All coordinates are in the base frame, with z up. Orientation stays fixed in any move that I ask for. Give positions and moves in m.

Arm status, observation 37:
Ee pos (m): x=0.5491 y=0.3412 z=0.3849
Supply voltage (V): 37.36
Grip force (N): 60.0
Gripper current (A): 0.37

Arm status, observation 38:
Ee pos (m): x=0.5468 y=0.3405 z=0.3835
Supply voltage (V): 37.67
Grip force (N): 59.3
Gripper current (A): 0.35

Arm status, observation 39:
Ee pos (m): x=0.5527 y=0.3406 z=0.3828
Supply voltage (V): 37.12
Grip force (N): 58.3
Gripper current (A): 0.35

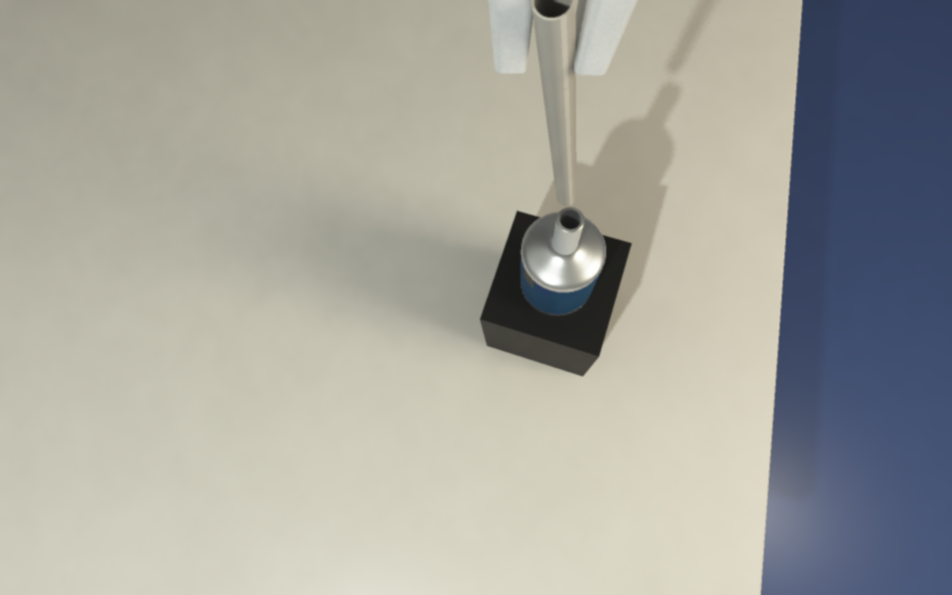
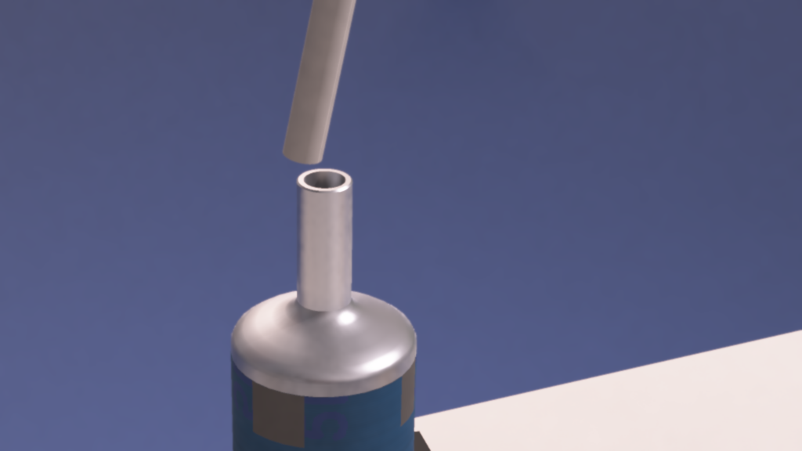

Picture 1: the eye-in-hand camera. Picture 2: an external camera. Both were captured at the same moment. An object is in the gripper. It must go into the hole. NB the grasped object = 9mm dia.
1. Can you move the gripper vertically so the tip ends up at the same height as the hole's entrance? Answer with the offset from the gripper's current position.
x=0.0000 y=0.0000 z=-0.0087
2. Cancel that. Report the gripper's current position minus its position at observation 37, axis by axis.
x=0.0036 y=-0.0006 z=-0.0021
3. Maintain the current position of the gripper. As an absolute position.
x=0.5527 y=0.3406 z=0.3828
